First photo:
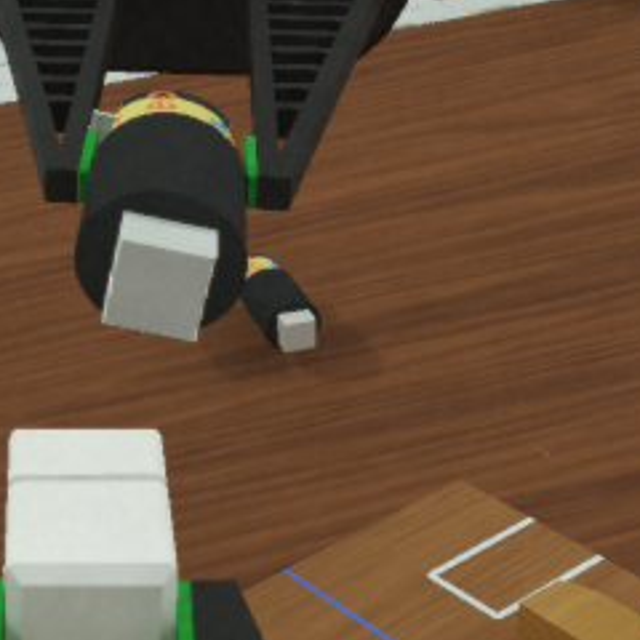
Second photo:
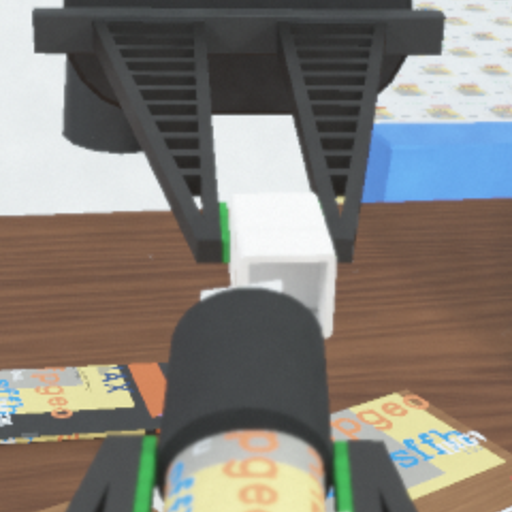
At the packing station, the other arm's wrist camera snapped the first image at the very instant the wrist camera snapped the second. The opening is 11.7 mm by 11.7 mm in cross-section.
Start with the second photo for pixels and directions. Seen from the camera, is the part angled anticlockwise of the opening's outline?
Yes
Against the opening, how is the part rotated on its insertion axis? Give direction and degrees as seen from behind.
Anticlockwise 10°
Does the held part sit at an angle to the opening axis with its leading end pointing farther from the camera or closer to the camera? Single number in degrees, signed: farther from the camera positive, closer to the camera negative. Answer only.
1
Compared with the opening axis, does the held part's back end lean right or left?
left
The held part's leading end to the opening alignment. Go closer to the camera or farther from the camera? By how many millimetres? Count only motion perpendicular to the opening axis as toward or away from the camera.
farther, 12 mm
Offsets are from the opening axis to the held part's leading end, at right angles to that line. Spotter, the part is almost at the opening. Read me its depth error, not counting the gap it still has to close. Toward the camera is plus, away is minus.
+12 mm
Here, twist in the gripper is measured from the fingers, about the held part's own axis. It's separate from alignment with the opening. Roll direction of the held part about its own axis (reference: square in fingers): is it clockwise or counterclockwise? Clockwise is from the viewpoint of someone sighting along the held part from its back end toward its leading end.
counterclockwise
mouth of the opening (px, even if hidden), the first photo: [85, 493]
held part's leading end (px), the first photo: [158, 291]
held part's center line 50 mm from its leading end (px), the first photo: [171, 138]
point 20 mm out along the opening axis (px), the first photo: [81, 396]
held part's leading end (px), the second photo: [248, 318]
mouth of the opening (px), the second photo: [287, 297]
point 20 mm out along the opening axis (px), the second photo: [303, 366]
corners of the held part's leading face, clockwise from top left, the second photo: [204, 290], [279, 280], [291, 346], [217, 356]
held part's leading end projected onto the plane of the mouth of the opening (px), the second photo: [234, 237]
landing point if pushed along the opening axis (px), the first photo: [173, 400]
